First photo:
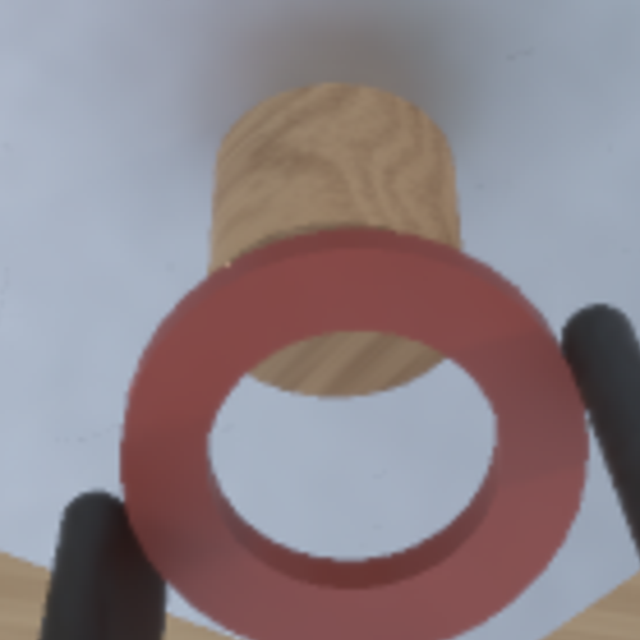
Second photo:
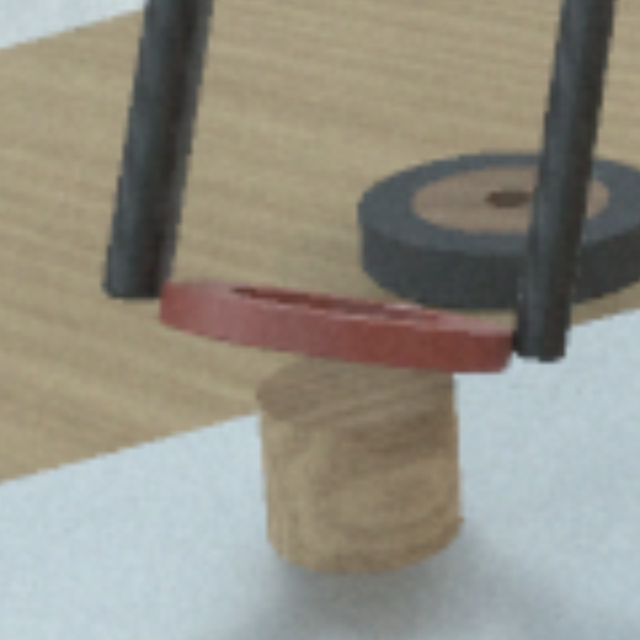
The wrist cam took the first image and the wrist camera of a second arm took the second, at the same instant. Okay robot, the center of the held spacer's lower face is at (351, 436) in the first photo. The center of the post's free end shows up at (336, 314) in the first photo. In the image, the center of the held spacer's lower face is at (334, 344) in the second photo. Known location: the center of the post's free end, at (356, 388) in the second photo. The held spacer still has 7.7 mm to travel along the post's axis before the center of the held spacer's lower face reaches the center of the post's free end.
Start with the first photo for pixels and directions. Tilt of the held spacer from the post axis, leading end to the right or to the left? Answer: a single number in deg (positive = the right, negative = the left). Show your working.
Leading end at (351, 436)
10 mm back along its center line: (359, 505)
If it were straight, that would be at (354, 542)
The difference has a component of 5.3 px to the right
At about 13.25 px/mm, that's 5.3 / 13.25 = 0.4 mm
Its tail end leans asin(0.4 / 10) = 2° that way, so its leading end points to the left
=> -2

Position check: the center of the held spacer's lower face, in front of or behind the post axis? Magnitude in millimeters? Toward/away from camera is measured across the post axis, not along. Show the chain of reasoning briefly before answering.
The first photo: leading end at (351, 436), post at (336, 314)
The second photo: leading end at (334, 344), post at (356, 388)
Let g be the gap along the axis, d the offset away from the first photo's camera, and s the offset to the right in the first photo
s ≈ 1.0 mm
In the first photo it looks 9.7 mm out along the axis: 0.75 g + 0.66 d = 9.7
In the second photo it looks 4.7 mm out along the axis: 0.91 g - 0.36 d - 0.19 s = 4.7
Solving: g = 7.7 mm, d = 5.9 mm
=> Behind, 5.9 mm

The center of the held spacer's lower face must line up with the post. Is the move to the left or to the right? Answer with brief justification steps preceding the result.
Leading end at (351, 436), post at (336, 314)
Gap along the axis ≈ 7.7 mm
Pushed straight on, it lands at (350, 362)
Its miss has a component of 12.6 px to the right
Scale that way ≈ 12.07 px/mm
Offset = 12.6 / 12.07 = 1.0 mm
=> Left

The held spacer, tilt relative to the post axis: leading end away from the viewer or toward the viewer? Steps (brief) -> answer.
If it were straight, the held spacer would be seen about 52° from end-on
It's seen about 31° from end-on
Its tail end leans 52 - 31 = 21° toward the viewer, so its leading end points away from the viewer
=> Away

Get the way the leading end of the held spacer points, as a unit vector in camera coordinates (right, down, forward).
[-0.02, -0.32, 0.95]

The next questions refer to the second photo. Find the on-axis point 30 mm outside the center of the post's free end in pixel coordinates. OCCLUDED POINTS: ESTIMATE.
(339, 123)

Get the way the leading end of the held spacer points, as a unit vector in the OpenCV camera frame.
[-0.14, 0.99, -0.04]

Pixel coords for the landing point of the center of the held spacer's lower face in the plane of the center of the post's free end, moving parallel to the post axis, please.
(339, 412)

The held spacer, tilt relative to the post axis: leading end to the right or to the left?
Left

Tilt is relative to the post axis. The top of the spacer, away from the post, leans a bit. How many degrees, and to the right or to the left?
12° to the right

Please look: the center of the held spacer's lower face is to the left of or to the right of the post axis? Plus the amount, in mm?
Left, 2.0 mm

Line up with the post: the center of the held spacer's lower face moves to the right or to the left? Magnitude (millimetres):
Right, 2.0 mm
